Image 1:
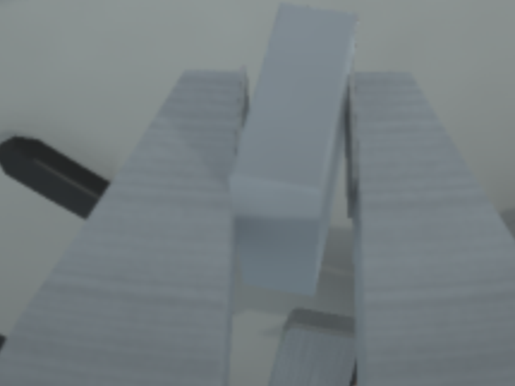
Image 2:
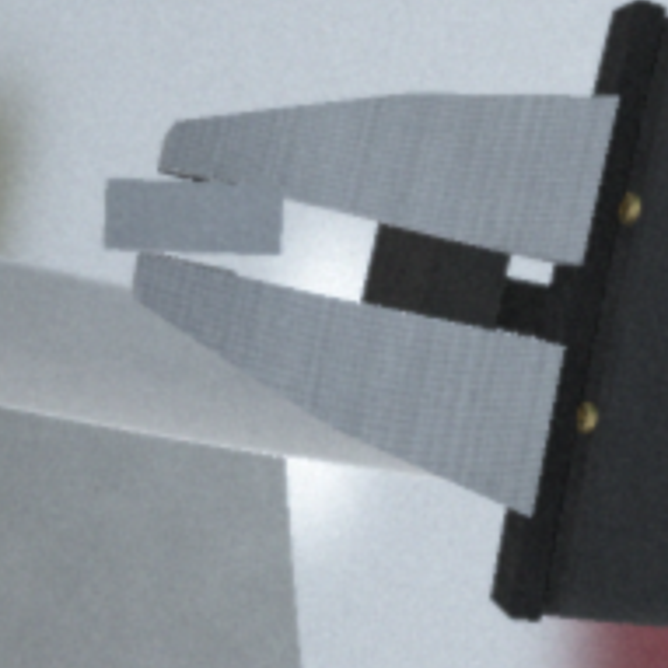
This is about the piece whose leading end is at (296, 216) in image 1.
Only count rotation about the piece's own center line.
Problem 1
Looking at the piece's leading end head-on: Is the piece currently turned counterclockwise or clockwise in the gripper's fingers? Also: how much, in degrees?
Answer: 11 degrees counterclockwise
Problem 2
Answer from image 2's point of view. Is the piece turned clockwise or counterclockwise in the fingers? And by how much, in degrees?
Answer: 11 degrees counterclockwise
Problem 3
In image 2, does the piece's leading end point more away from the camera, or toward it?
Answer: Toward
